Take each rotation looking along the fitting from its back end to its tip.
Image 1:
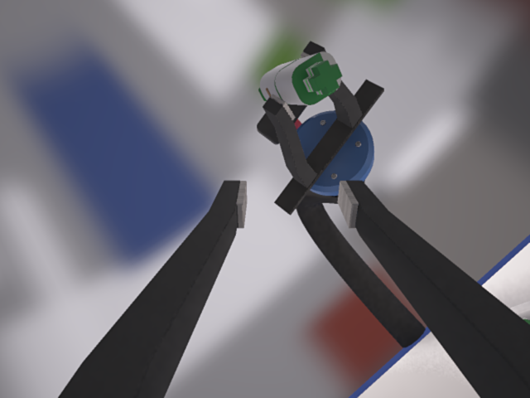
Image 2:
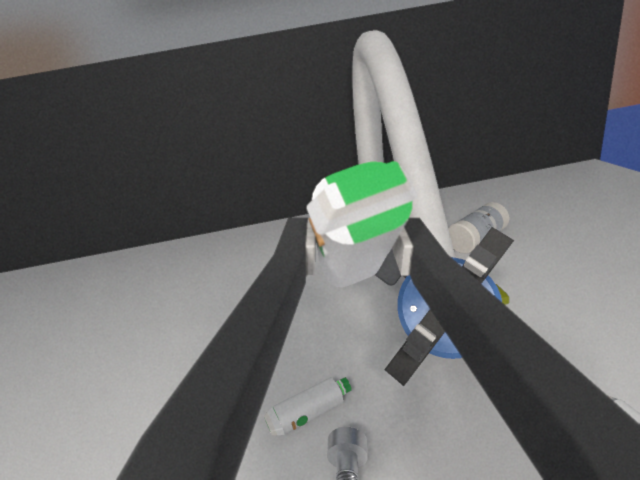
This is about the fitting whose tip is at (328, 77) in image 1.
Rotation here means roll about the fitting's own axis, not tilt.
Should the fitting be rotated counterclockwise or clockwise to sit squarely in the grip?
clockwise

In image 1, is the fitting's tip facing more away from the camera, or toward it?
toward

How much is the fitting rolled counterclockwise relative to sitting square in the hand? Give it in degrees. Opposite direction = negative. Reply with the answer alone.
+22
